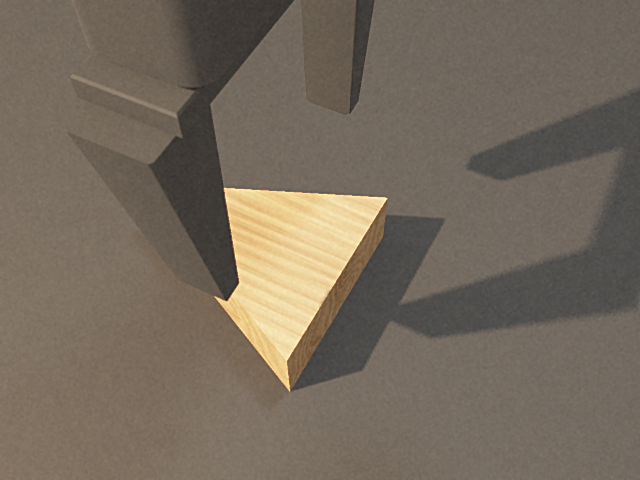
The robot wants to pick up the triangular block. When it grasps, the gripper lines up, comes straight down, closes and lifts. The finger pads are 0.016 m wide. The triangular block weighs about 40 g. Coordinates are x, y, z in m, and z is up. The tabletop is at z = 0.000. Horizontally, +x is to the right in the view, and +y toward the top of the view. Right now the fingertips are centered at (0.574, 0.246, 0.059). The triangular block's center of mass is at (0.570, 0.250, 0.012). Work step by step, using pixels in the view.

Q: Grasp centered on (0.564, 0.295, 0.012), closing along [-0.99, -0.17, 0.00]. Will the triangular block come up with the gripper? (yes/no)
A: Open fingertips: (171, 173) and (347, 149)
Their height above the table: 0.012 m
Way in: clear.
Between the pads: nothing. They close 0.007 m to the side of it.
Answer: no
